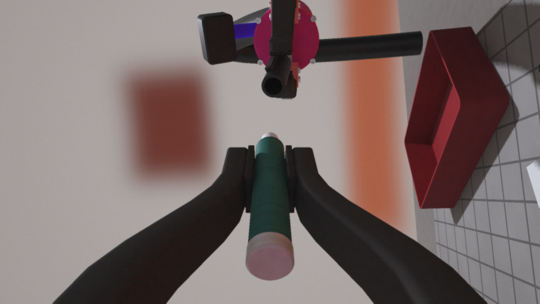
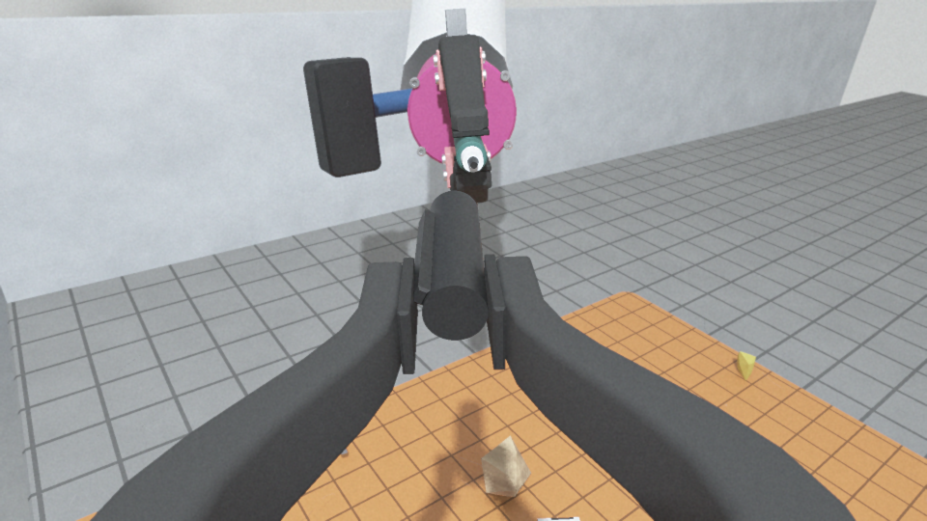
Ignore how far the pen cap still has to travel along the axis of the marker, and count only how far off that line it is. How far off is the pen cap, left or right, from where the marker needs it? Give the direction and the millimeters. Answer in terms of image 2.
7 mm left

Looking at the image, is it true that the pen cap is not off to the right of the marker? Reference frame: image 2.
Yes

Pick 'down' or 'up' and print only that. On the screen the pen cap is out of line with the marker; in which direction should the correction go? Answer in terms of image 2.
up

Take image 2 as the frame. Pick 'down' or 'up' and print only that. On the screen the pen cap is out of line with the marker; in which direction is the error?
down

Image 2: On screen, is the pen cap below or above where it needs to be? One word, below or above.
below

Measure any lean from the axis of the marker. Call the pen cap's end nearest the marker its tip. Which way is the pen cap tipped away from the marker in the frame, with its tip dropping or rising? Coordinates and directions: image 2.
rising

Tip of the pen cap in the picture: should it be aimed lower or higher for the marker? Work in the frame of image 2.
lower
